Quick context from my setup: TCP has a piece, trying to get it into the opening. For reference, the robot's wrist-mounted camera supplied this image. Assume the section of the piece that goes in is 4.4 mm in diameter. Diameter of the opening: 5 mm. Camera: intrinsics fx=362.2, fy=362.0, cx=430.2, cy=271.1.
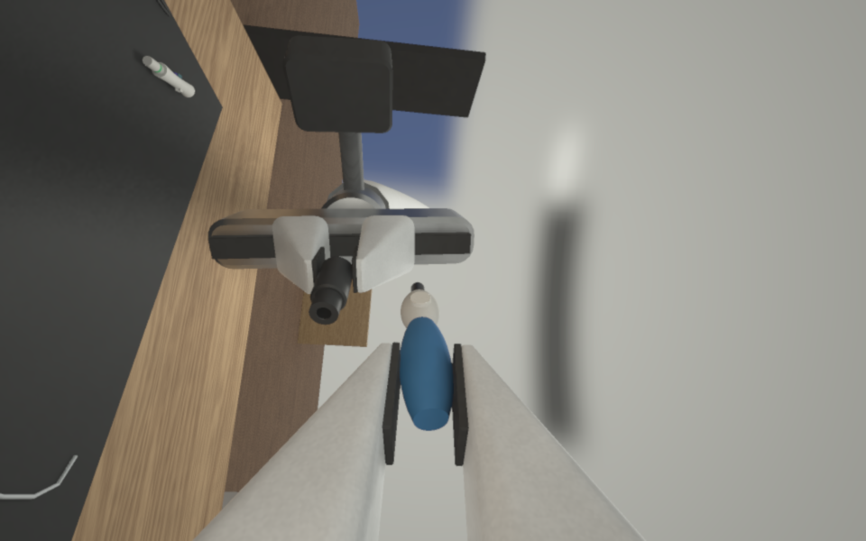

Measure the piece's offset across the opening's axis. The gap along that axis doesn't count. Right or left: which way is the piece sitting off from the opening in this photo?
right
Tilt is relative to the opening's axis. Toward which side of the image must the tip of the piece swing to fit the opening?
Right
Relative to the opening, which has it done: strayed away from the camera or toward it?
toward
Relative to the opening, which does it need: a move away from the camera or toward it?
away
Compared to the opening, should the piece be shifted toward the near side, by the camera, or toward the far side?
Toward the far side, 17 mm.
